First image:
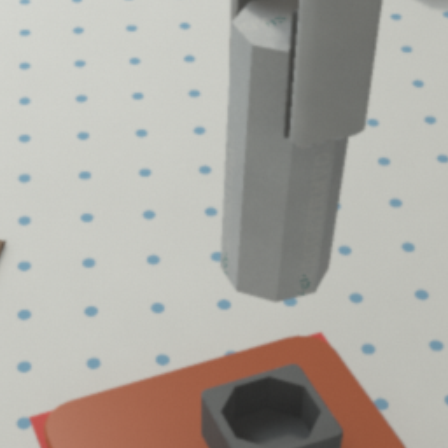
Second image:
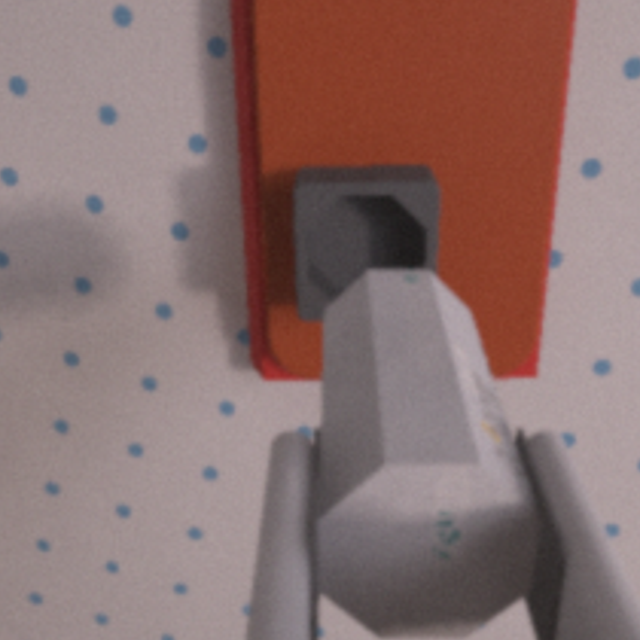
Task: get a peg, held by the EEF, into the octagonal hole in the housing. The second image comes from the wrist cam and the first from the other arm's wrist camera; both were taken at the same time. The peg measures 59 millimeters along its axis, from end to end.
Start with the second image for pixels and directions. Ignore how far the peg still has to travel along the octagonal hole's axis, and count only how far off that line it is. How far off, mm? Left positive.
-3 mm
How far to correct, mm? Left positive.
3 mm
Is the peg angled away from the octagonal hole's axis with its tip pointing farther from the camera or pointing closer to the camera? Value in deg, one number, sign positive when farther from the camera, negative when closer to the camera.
-2
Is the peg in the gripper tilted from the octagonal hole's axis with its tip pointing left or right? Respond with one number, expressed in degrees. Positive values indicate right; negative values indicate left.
0
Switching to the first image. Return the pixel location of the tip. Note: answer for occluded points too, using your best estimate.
[274, 267]
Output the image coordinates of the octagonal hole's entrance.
[270, 411]
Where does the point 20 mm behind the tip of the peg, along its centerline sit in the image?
[281, 196]
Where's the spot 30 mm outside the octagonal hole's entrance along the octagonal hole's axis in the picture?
[276, 330]
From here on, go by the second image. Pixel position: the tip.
[395, 338]
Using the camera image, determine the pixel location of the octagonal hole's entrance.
[366, 254]
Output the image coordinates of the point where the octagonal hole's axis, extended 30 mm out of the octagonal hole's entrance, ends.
[371, 303]
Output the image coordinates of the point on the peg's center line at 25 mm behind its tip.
[406, 409]
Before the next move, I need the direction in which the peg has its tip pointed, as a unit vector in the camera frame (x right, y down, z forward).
[0.00, -0.50, 0.87]
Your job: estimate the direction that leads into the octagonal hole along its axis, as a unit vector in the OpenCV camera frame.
[0.00, -0.47, 0.88]
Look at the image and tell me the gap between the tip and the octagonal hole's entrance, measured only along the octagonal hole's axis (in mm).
47
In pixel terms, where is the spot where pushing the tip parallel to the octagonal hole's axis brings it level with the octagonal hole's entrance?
[382, 254]
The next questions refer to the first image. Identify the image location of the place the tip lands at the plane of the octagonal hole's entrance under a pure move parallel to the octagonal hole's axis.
[265, 403]
